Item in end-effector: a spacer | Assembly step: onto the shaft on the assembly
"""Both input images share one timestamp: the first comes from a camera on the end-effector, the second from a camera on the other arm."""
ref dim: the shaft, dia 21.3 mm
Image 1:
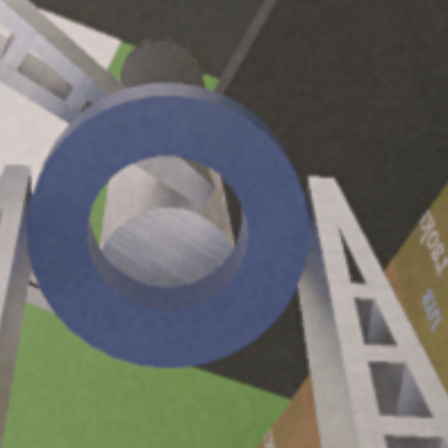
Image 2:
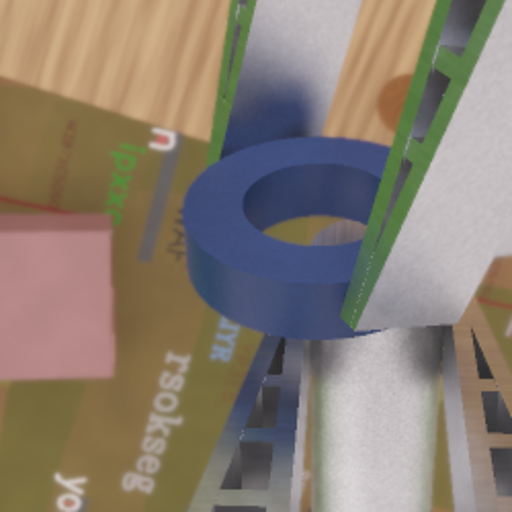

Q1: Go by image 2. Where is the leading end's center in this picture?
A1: (319, 256)
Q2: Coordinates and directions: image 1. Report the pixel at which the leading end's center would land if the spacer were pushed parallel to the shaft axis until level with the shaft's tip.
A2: (166, 208)
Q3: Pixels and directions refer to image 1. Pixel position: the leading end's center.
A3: (166, 214)
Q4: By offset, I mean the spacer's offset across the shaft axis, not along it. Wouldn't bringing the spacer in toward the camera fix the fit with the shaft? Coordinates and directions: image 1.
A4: No
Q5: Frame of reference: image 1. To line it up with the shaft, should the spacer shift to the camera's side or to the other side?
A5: the other side
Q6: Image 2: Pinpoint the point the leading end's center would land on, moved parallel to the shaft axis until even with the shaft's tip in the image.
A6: (320, 275)
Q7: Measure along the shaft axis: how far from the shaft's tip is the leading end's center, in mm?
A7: 3.3 mm
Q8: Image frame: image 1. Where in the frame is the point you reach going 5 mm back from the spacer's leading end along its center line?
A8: (167, 225)
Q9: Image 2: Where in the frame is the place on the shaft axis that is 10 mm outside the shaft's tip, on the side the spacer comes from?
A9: (380, 196)
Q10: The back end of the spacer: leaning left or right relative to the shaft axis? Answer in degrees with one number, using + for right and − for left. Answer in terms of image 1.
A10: 0
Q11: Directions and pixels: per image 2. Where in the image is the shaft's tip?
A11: (379, 252)
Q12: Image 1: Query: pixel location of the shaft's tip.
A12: (167, 277)
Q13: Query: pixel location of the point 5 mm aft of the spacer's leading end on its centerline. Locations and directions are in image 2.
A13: (319, 228)
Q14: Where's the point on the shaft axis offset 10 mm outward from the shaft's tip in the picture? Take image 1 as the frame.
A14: (168, 302)
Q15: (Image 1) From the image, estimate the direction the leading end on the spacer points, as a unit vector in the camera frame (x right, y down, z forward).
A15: [0.03, -0.18, 0.98]
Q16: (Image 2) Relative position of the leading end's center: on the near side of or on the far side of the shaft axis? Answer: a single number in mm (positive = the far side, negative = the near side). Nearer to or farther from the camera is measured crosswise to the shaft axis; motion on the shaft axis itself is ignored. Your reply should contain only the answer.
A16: -6.0
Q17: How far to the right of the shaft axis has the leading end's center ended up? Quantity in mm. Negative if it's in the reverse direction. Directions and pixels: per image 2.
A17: -8.7
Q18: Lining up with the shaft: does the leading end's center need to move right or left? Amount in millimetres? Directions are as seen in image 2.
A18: 8.7 mm right
